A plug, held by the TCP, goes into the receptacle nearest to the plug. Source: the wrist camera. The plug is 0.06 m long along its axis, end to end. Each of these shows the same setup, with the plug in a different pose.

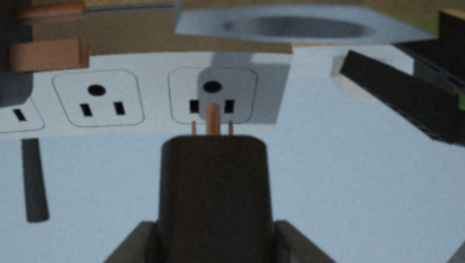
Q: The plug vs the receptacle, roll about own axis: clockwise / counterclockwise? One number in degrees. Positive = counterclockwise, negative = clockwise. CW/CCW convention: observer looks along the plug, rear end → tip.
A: 0
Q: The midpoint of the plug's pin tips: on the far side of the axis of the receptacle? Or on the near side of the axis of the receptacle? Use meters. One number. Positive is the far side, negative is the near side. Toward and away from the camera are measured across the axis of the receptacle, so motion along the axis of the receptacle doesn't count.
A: 0.000
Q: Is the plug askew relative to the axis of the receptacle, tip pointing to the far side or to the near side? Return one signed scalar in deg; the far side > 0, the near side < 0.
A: 0
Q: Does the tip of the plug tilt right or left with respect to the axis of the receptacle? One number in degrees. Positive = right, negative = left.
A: 0
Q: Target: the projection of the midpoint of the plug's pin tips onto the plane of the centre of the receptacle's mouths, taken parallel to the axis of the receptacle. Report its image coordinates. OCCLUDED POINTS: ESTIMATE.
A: (212, 97)

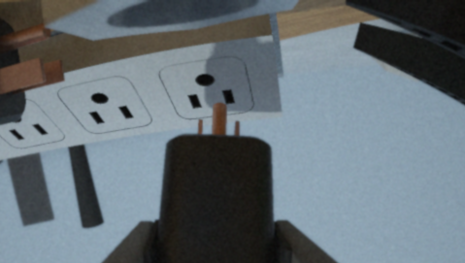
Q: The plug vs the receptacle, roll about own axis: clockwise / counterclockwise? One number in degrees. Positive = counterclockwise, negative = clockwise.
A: -13
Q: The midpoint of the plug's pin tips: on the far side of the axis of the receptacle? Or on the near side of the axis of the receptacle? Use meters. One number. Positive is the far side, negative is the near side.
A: -0.001
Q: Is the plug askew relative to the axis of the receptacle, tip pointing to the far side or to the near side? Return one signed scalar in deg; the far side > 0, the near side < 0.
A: 0
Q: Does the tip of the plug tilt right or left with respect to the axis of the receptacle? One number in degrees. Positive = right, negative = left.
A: 2
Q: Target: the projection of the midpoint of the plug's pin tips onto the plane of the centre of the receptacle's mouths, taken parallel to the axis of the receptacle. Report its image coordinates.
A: (218, 89)

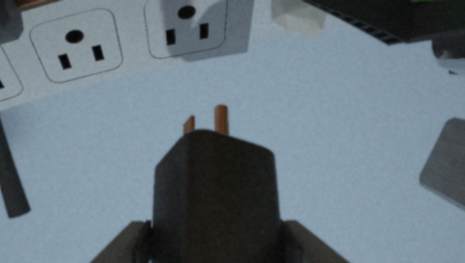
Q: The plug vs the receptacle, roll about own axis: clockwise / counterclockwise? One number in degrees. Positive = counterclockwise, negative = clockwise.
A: -28
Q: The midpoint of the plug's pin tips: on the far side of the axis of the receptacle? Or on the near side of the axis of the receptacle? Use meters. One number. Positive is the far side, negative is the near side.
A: 0.012
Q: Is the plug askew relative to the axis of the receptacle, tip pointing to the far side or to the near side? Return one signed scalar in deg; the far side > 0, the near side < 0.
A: 5
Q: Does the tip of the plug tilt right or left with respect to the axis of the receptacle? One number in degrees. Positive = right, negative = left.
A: 14
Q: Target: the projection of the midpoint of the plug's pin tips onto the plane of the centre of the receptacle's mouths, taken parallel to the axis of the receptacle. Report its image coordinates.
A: (188, 46)

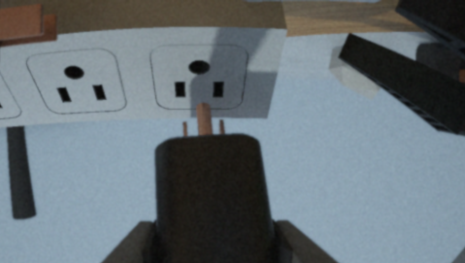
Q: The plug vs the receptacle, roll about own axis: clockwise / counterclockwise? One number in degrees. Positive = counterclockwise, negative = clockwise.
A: 0
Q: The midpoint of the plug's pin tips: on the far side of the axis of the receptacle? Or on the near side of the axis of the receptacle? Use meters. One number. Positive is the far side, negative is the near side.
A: 0.013
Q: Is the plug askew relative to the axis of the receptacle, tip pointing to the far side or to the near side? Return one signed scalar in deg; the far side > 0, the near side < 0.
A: -1
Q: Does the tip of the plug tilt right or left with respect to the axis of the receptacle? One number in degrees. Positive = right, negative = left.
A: -4
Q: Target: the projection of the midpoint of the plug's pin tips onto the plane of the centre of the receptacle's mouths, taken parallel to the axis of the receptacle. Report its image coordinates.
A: (202, 103)

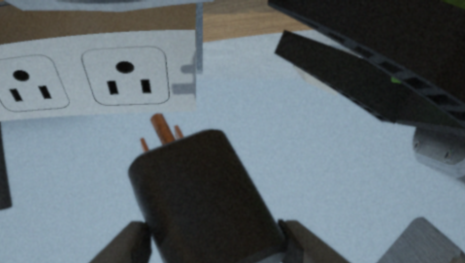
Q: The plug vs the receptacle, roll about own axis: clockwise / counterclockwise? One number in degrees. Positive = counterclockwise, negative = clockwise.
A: 0
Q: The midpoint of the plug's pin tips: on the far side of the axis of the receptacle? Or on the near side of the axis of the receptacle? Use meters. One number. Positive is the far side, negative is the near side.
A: 0.000
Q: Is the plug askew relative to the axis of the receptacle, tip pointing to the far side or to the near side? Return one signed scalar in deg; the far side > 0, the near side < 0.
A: 6
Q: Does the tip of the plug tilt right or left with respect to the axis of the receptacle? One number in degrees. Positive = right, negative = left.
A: -23
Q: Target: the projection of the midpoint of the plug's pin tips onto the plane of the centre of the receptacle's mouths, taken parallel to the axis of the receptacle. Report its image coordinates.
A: (161, 81)

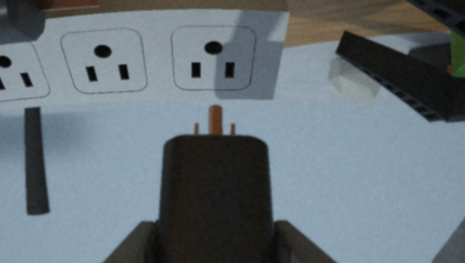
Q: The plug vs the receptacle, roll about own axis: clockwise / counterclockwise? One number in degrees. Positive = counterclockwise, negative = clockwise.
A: 0
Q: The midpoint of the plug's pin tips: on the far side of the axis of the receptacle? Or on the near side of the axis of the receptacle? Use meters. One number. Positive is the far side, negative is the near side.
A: 0.007
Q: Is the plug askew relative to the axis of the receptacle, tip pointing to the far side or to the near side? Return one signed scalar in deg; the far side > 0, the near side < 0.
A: -3
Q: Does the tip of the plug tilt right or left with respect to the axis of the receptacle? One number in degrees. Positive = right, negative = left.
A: 1
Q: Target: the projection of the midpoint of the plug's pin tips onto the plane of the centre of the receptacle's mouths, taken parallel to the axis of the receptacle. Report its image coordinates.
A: (213, 72)

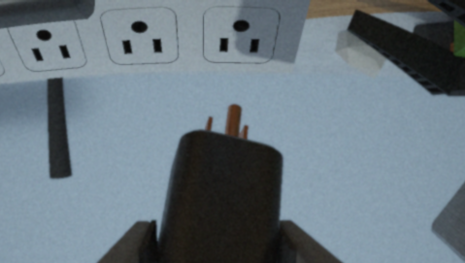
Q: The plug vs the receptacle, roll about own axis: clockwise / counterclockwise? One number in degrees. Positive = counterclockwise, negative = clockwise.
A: -12
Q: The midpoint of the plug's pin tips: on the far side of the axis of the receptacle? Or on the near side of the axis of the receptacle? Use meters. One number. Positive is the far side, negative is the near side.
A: -0.003
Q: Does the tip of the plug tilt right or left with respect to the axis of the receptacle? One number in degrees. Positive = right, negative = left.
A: 8
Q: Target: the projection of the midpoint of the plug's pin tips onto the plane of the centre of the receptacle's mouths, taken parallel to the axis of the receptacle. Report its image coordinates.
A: (226, 32)

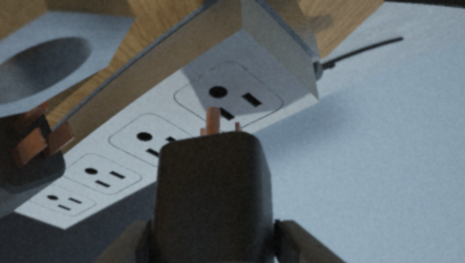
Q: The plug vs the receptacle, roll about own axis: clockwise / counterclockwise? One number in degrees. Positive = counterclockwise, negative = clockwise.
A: -26
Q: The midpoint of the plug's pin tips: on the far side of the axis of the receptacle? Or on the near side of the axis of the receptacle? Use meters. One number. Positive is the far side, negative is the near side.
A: 0.001
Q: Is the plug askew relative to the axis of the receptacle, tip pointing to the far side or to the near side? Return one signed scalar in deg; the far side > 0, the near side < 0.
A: 2
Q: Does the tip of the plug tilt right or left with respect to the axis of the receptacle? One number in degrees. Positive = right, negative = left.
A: 0
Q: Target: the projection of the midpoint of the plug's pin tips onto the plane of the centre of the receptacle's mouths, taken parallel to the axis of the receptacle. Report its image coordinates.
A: (218, 101)
